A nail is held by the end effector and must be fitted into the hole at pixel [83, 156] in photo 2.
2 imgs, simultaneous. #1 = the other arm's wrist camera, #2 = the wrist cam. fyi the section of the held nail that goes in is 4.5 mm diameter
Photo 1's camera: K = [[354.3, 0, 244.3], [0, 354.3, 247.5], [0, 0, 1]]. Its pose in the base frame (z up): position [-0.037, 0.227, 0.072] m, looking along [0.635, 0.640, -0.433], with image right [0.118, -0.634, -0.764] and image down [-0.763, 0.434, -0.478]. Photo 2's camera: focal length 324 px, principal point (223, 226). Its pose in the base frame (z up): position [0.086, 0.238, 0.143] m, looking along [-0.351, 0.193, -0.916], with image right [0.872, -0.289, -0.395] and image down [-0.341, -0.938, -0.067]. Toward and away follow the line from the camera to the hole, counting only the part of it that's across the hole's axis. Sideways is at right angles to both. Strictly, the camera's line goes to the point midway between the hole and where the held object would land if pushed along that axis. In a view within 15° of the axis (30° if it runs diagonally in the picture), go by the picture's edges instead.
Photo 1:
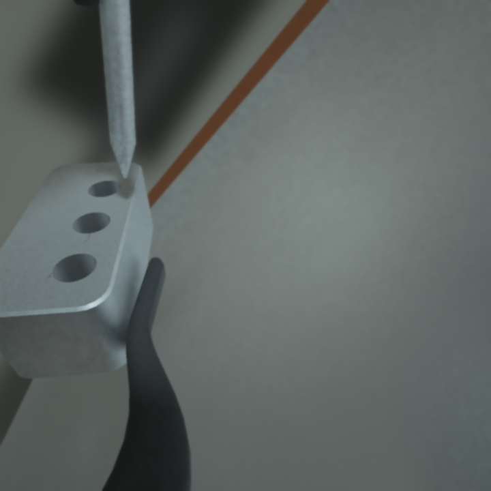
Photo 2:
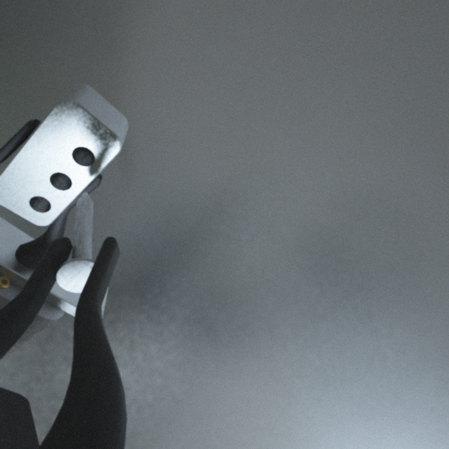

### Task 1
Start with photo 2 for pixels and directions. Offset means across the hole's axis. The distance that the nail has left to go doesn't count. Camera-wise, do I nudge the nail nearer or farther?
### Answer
nearer

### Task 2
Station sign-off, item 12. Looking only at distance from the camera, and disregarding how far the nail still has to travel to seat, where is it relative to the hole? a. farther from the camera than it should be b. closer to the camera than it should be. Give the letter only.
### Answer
a

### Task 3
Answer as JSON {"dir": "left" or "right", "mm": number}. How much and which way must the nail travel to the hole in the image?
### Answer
{"dir": "left", "mm": 5.0}

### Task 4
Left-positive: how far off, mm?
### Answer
-5.0 mm

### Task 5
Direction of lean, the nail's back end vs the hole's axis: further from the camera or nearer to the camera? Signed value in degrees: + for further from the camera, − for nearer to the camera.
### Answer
-7

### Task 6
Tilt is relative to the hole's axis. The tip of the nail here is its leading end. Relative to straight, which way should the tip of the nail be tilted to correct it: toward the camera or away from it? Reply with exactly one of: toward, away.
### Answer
toward

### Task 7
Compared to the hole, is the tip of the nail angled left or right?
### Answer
Left.

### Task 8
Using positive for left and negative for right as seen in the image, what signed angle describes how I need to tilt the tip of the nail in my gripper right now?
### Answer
-9°
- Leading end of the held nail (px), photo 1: (125, 177)
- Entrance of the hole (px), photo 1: (104, 188)
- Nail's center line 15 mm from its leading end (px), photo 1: (120, 95)
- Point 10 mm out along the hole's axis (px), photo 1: (92, 145)
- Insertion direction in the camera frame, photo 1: [-0.01, 0.76, 0.65]
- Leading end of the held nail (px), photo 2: (85, 192)
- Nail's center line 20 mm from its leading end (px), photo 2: (83, 229)
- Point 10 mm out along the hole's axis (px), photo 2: (75, 171)
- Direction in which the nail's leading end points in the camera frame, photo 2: [-0.30, -0.58, 0.76]
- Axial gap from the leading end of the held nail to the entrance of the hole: 6.1 mm
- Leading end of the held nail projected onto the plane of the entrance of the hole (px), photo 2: (89, 182)
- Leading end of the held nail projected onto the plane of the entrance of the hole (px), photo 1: (131, 203)
